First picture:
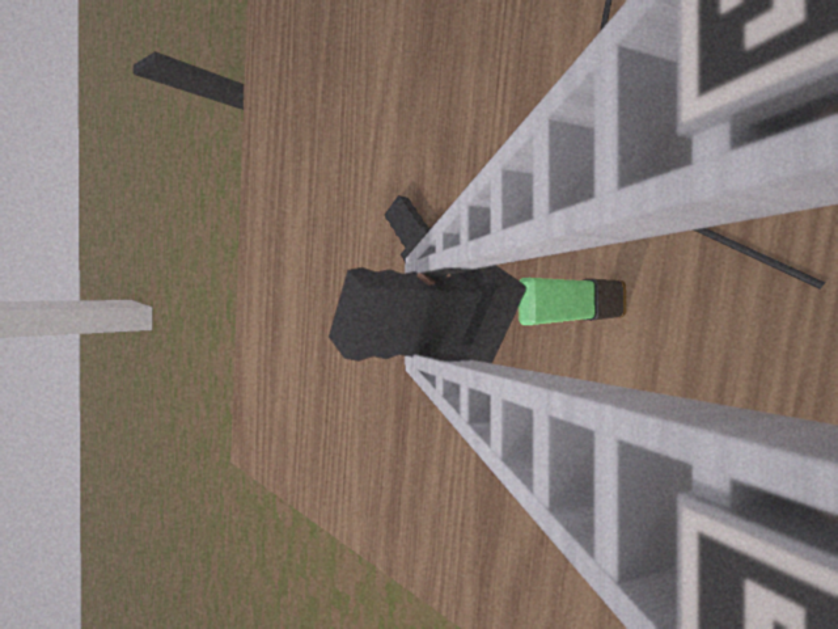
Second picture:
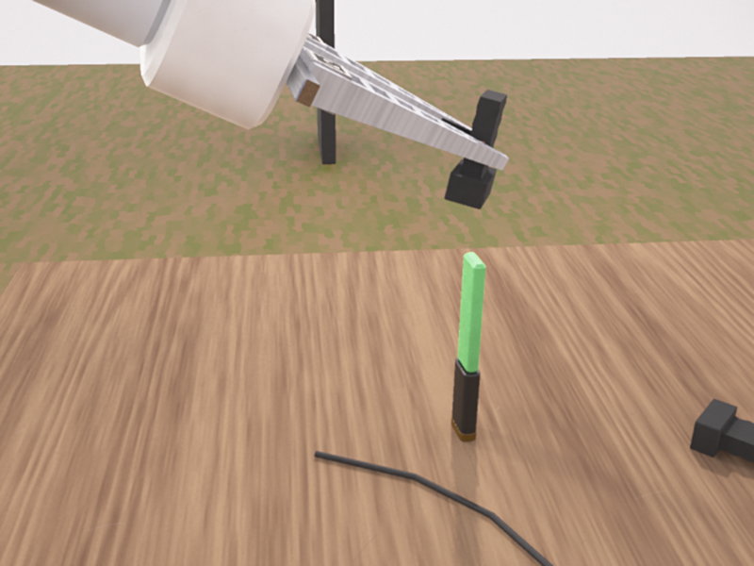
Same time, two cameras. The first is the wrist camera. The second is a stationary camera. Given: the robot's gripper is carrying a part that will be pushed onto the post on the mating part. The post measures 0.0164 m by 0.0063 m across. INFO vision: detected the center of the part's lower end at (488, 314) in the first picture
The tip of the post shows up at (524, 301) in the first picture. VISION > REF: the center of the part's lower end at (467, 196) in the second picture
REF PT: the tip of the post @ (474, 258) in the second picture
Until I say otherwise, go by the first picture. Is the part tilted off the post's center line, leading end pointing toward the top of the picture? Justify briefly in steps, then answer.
Leading end at (488, 314)
30 mm back along its center line: (405, 314)
If it were straight, that would be at (421, 318)
The difference has a component of 4.9 px toward the top of the picture
At about 4.1 px/mm, that's 4.9 / 4.1 = 1.2 mm
Its rear end leans asin(1.2 / 30) = 2° that way, so its leading end points toward the bottom of the picture
Final answer: No
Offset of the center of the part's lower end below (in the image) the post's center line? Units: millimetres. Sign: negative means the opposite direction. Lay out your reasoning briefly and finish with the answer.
Leading end at (488, 314), post at (524, 301)
Gap along the axis ≈ 29.8 mm
Pushed straight on, it lands at (536, 311)
Its miss has a component of 10.6 px toward the bottom of the picture
Scale that way ≈ 2.93 px/mm
Offset = 10.6 / 2.93 = 3.6 mm
Final answer: 3.6
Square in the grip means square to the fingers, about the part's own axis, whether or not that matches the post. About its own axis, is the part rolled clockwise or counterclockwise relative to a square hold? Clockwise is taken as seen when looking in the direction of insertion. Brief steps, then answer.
Across its leading end, its midline runs from (471, 353) to (507, 272)
Square in the fingers, that would run from (488, 361) to (488, 267)
So it's rolled about 31° clockwise
Final answer: Clockwise
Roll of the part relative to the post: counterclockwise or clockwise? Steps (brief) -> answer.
Across its leading end, its midline runs from (471, 353) to (507, 272)
Matched to the post, that would run from (488, 361) to (488, 267)
So it's rolled about 31° clockwise
Final answer: Clockwise
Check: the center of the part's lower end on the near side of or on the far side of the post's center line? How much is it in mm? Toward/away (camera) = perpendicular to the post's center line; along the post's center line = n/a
Near side, 4.1 mm
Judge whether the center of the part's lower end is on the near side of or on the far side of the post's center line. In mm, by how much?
Near side, 4.1 mm
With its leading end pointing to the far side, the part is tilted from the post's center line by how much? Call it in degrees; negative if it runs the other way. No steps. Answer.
-11
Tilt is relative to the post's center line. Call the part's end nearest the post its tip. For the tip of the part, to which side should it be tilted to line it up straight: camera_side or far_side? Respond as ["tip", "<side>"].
["tip", "far_side"]
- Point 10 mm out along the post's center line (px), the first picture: (510, 301)
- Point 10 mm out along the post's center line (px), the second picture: (476, 238)
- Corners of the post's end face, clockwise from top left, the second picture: (467, 252), (473, 252), (483, 263), (476, 264)
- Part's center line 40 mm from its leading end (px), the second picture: (489, 111)
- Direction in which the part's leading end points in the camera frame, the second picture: [-0.20, 0.88, 0.43]
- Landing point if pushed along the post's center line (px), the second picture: (463, 256)
